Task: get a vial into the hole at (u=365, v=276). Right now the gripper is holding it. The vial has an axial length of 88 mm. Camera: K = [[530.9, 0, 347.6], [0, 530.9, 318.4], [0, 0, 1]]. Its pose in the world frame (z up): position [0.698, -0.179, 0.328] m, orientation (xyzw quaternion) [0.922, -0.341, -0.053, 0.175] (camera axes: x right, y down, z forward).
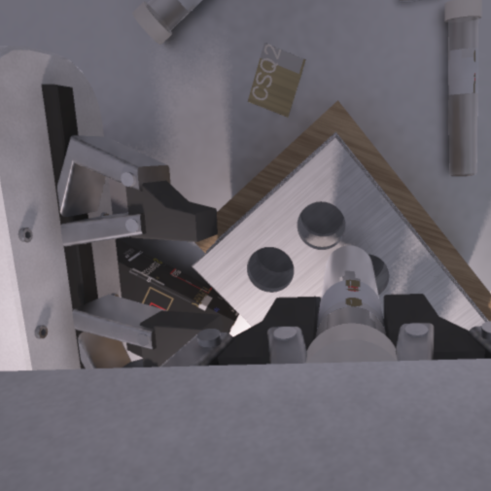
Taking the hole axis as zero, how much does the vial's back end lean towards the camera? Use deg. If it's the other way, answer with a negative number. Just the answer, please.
1
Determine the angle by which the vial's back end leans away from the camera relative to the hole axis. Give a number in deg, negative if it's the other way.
-1
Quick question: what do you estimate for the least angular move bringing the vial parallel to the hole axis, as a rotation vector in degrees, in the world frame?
[2, 0, 0]
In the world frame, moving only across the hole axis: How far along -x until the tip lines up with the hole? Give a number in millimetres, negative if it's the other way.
-1
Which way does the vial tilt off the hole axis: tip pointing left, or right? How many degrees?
1° right
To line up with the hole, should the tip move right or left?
right
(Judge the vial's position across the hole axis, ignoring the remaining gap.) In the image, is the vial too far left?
Yes
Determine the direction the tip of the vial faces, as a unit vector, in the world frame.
[0.00, -0.03, -1.00]
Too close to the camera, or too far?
Too close.
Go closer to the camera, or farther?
Farther.
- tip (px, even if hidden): [349, 267]
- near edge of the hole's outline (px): [362, 254]
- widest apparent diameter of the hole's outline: 47 px
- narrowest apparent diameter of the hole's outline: 45 px
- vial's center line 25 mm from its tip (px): [349, 288]
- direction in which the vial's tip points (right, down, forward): [0.00, -0.34, 0.94]
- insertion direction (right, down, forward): [-0.02, -0.36, 0.93]
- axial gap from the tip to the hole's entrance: 10 mm
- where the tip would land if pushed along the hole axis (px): [348, 260]
